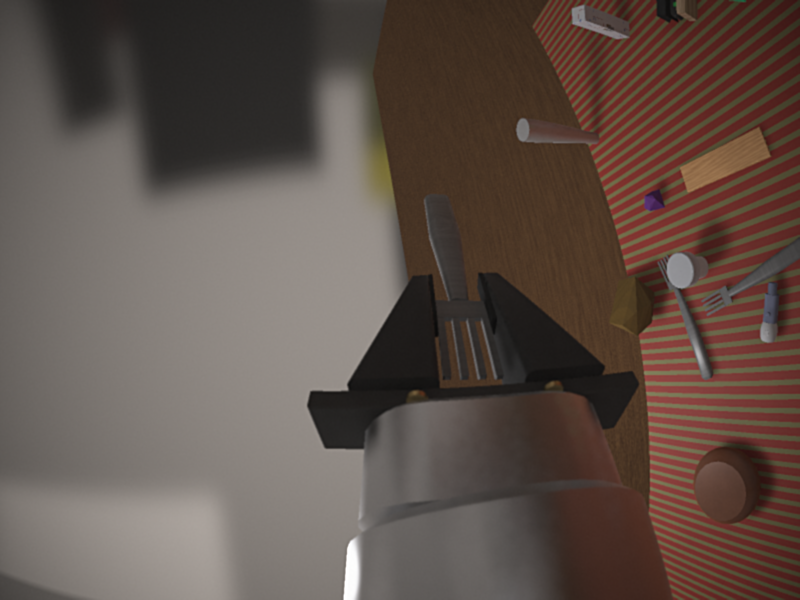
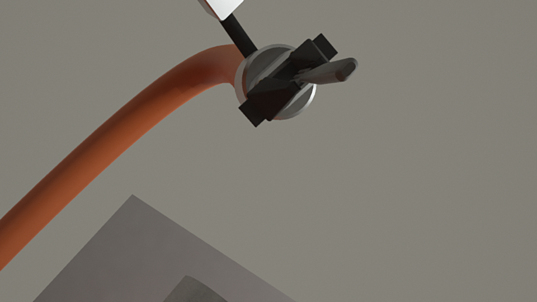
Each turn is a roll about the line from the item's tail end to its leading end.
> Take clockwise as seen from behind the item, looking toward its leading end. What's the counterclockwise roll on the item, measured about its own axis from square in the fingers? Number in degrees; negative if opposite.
-4
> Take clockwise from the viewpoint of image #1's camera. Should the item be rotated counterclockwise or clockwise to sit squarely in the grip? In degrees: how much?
4 deg counterclockwise
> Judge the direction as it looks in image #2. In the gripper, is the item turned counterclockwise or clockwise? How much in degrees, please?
4 deg counterclockwise
